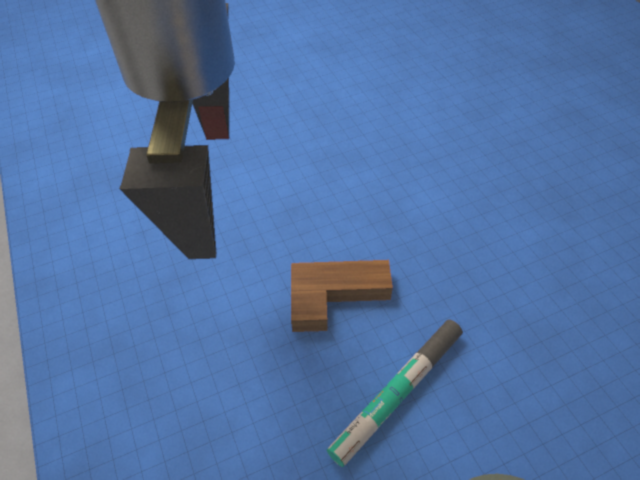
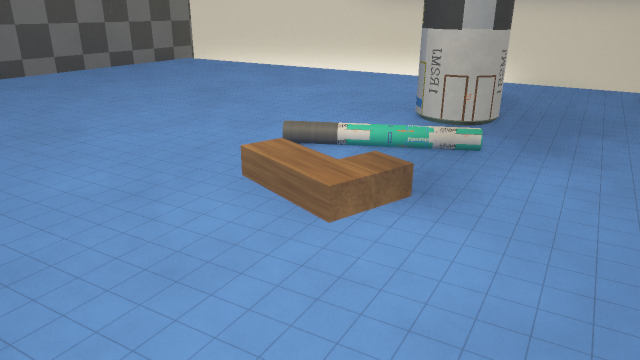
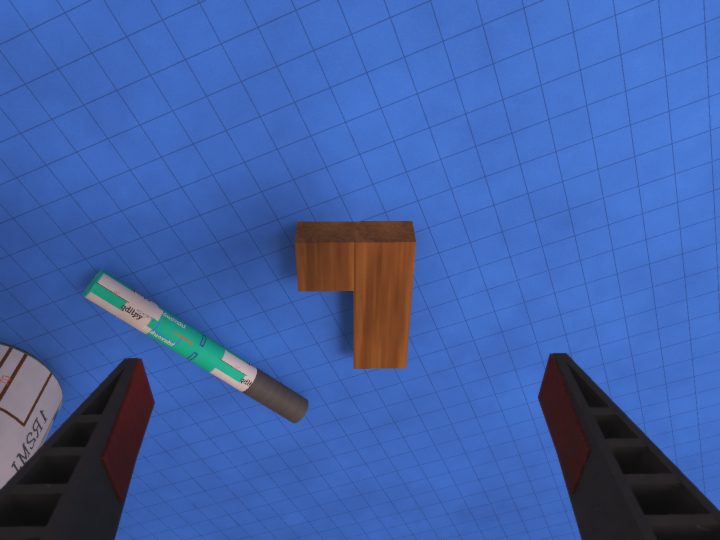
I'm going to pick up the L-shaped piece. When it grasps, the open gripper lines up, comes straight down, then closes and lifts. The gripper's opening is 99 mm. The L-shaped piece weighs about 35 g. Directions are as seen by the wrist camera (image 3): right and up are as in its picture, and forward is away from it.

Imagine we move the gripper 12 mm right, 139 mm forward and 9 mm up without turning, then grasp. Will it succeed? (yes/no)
no

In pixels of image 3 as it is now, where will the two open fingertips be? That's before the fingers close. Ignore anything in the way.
(275, 308) and (479, 306)
